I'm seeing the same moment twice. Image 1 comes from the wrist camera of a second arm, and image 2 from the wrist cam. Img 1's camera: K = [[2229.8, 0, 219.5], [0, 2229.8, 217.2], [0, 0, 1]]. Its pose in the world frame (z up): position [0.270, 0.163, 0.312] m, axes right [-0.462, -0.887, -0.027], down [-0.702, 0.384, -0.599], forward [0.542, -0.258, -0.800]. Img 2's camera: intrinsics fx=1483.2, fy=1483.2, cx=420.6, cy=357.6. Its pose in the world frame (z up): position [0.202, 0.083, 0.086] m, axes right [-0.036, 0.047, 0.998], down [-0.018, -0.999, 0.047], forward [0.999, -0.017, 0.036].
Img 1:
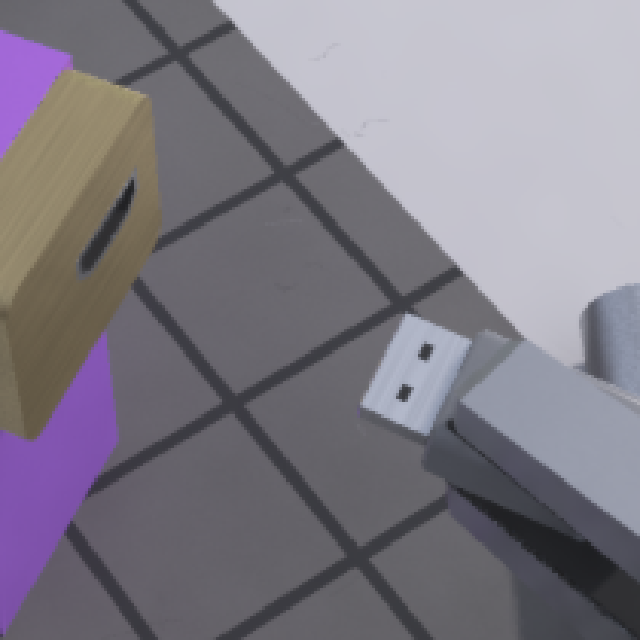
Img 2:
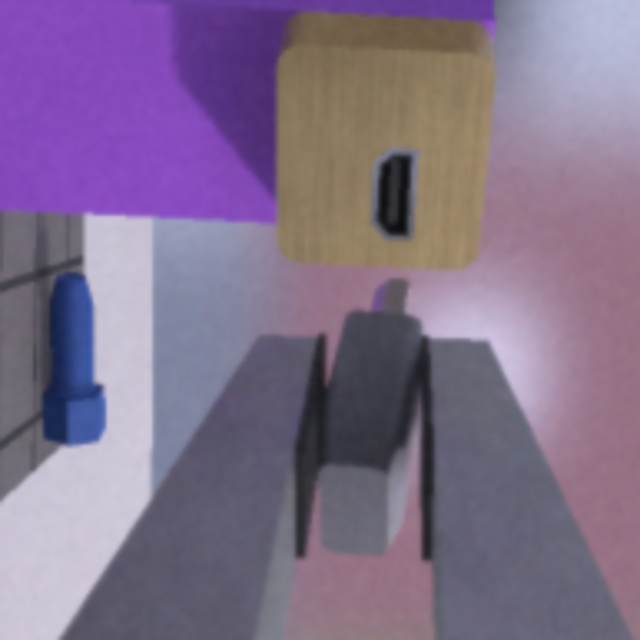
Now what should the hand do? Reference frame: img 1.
Tilt the held HDMI plug's back end 3° toward the top of the picture and 5° to the near side, pivoting on its tip. Twist it 2° clockwise, as seen from its back end. Move the held HDMI plug 0.004 m toward the top of the picture and 0.003 m to the far side. Then guide it straight in.
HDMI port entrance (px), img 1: (108, 229)
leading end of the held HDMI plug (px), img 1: (379, 366)
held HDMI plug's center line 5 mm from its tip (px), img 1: (418, 384)
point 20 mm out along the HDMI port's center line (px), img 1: (253, 284)
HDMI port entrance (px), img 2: (393, 194)
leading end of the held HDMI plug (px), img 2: (392, 322)
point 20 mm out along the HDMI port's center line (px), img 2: (391, 269)
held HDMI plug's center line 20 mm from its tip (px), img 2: (372, 421)
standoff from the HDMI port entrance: 0.039 m
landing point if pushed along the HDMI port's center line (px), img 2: (396, 168)
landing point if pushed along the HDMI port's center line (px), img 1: (90, 256)
